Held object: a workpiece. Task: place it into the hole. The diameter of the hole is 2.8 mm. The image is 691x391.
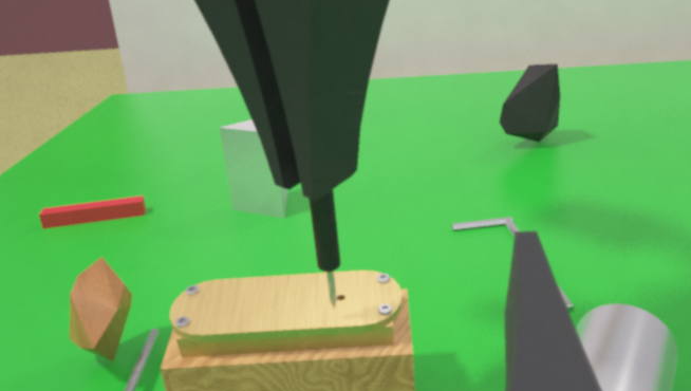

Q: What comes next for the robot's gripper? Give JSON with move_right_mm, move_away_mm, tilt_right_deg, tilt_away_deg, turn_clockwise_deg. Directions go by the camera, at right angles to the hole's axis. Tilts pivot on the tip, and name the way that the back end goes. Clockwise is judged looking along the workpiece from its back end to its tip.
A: {"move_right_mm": 2.5, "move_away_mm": 9.2, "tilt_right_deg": 0, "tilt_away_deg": 1, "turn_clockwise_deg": 0}
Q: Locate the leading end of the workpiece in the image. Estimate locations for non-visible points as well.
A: (334, 308)
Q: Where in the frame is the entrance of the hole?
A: (341, 297)
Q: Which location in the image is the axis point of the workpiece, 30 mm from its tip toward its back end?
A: (325, 228)
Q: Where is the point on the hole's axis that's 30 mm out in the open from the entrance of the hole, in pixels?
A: (332, 219)
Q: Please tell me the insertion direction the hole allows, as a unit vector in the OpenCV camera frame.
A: [0.07, 0.85, 0.52]
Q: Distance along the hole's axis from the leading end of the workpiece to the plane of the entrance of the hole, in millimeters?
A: 4.0 mm
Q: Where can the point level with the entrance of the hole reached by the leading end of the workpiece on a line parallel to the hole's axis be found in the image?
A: (335, 318)
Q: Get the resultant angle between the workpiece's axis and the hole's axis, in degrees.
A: 1°
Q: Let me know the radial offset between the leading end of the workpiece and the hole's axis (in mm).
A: 9.5 mm
